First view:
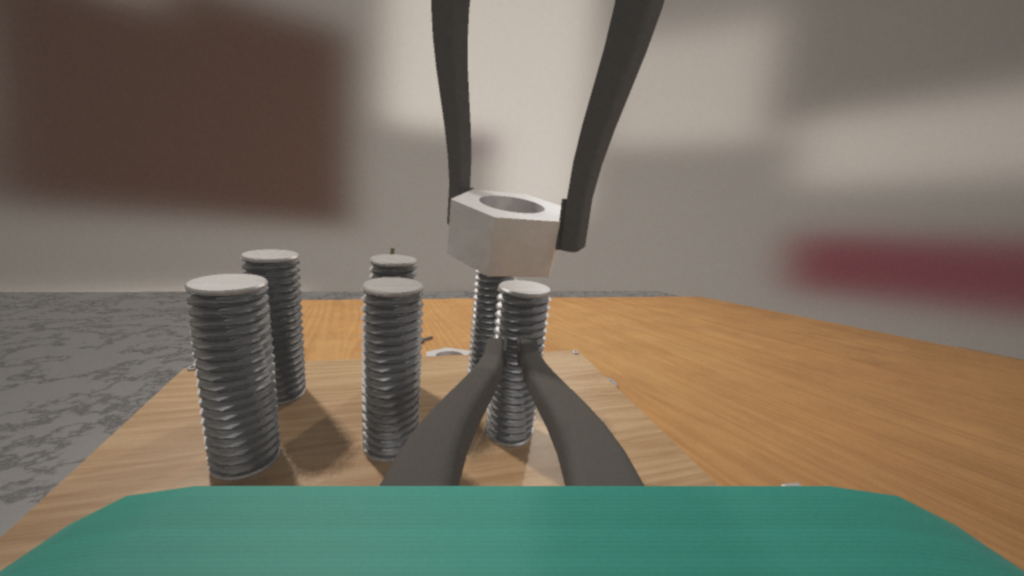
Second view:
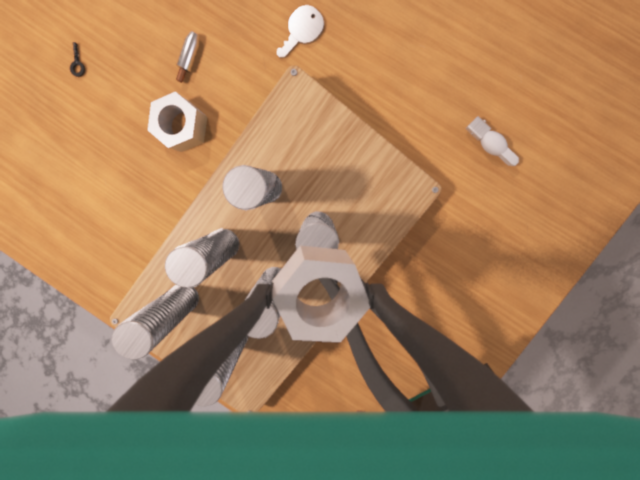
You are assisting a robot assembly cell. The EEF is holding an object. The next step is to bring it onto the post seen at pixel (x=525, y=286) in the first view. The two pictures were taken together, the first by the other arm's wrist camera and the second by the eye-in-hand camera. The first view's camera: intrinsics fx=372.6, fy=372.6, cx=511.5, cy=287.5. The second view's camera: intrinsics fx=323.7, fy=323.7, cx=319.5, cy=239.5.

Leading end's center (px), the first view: (504, 256)
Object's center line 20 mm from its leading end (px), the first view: (512, 205)
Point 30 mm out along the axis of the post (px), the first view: (533, 217)
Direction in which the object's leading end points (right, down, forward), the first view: [-0.14, 0.89, 0.43]
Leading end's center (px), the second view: (317, 284)
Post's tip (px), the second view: (317, 244)
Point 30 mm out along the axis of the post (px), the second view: (316, 256)
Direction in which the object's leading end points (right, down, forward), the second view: [-0.14, -0.28, 0.95]
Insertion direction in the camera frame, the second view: [0.00, -0.17, 0.99]
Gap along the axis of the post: 15.2 mm
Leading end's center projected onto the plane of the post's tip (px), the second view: (317, 275)
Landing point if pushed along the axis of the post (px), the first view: (501, 293)

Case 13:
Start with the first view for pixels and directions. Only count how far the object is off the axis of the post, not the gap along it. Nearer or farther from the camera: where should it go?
farther

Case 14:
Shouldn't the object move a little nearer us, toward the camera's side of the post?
No

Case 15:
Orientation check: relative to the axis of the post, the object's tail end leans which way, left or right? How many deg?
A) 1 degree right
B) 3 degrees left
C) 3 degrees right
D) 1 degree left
C

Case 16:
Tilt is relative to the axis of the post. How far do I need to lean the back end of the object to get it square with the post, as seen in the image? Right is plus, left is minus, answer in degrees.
-3°

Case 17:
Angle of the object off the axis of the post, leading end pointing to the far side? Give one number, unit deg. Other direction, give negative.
+10

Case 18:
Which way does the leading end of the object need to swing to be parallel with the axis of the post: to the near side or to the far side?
Near side

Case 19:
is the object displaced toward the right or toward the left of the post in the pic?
toward the left

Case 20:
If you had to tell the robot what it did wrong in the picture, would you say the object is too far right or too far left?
I'd say it's too far left.

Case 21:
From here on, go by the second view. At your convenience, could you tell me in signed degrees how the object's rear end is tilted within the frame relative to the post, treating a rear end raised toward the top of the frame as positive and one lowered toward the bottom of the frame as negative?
-7°

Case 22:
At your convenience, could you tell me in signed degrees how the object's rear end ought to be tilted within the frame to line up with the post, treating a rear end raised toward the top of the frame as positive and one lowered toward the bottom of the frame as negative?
+7°
